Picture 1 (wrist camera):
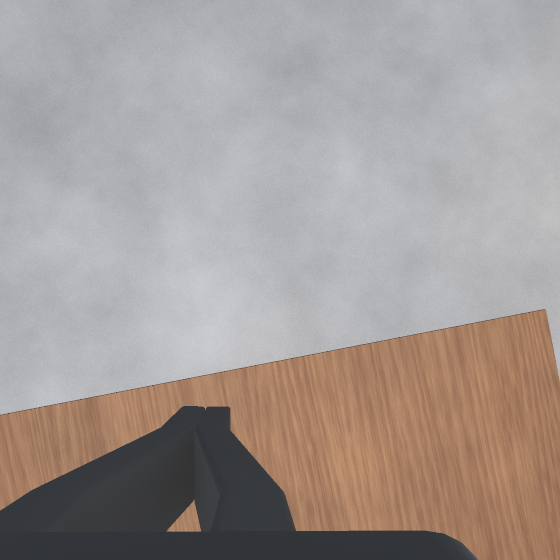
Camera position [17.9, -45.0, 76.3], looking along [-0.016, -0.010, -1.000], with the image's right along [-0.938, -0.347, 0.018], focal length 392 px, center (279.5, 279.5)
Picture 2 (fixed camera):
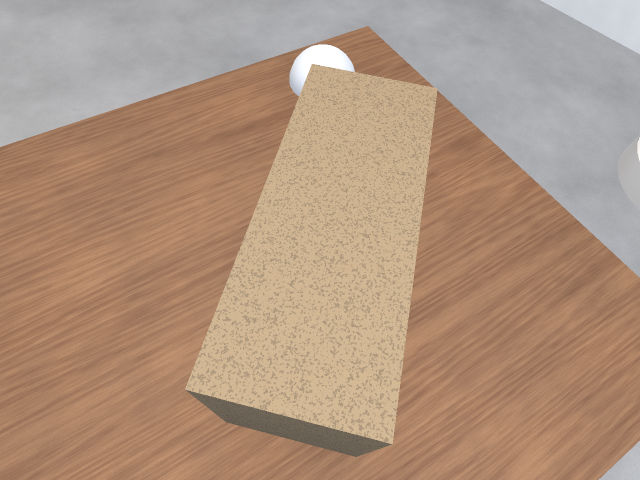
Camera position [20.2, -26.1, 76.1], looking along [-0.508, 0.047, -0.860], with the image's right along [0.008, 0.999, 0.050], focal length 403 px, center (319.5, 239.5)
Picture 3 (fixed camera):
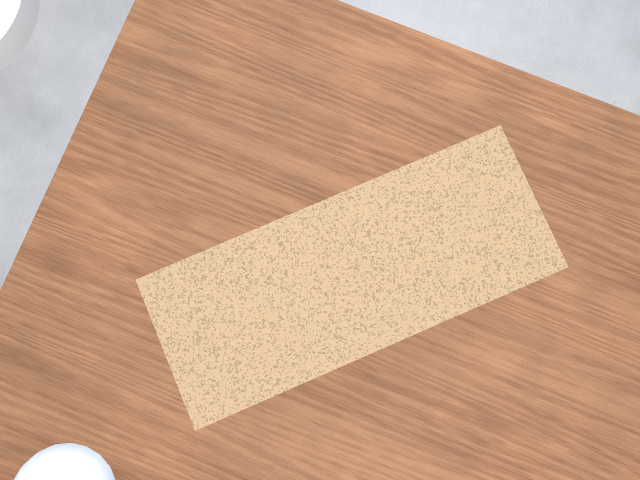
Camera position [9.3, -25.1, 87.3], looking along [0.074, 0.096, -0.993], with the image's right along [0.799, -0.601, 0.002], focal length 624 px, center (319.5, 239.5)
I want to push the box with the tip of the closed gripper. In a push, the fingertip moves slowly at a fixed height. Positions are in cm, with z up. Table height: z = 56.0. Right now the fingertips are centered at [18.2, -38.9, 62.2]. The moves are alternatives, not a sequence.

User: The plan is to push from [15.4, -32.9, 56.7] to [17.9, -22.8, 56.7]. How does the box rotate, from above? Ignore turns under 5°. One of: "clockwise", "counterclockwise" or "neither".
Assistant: counterclockwise

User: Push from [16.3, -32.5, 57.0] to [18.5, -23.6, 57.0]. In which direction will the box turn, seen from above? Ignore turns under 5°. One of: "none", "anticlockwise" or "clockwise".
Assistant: anticlockwise

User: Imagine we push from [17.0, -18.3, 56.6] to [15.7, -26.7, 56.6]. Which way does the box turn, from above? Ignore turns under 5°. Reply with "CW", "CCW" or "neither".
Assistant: CW

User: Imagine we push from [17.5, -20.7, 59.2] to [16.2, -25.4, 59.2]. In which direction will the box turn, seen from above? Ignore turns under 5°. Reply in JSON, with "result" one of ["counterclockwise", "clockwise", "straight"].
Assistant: {"result": "clockwise"}
